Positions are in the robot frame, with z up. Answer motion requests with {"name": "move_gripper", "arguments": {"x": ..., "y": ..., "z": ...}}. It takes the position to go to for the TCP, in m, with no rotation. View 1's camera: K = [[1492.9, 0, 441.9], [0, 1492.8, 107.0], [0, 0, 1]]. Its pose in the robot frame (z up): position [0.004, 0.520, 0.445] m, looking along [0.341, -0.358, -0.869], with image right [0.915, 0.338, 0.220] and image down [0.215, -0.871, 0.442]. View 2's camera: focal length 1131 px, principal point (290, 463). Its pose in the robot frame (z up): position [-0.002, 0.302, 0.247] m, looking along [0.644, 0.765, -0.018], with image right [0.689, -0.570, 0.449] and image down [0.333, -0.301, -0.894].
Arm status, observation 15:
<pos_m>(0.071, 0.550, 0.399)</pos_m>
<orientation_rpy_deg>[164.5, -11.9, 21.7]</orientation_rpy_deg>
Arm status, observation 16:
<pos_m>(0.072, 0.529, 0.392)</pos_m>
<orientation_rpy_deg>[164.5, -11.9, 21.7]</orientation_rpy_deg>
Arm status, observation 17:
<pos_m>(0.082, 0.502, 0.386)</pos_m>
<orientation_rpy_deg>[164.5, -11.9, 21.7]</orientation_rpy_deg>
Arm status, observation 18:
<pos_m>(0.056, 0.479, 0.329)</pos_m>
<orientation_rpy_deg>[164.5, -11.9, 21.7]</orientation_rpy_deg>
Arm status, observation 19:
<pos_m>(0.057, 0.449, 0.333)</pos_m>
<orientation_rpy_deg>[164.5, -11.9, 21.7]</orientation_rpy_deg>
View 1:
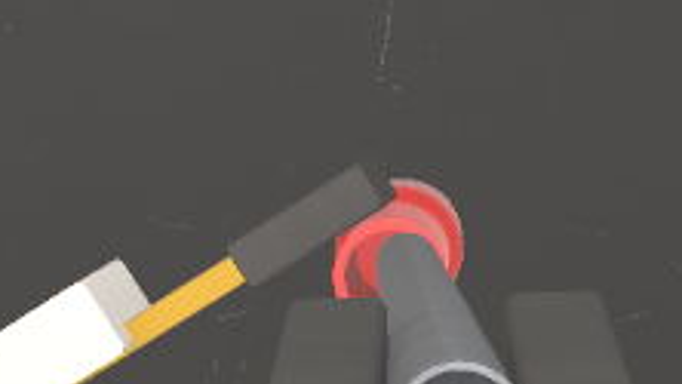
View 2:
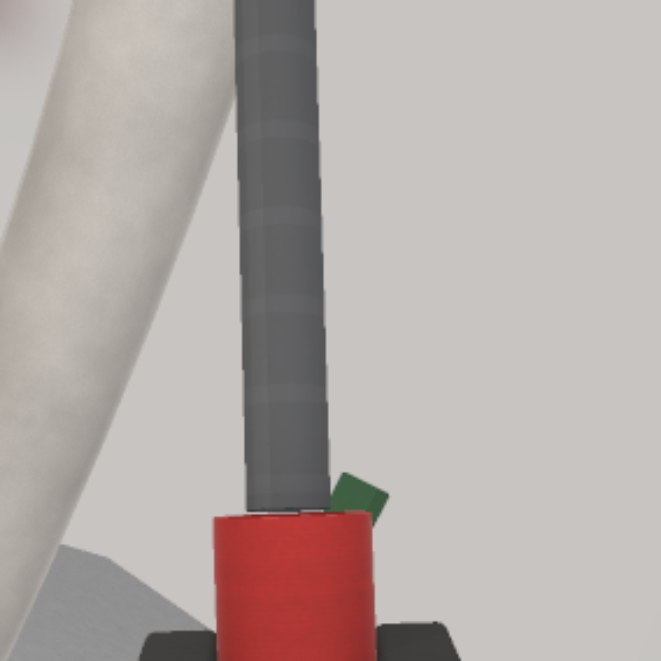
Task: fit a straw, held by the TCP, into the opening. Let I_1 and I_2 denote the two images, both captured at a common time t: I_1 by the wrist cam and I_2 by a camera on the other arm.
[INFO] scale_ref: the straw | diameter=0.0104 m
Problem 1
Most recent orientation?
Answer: [164.5, -11.9, 21.7]
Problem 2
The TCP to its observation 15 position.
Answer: {"name": "move_gripper", "arguments": {"x": 0.071, "y": 0.550, "z": 0.399}}
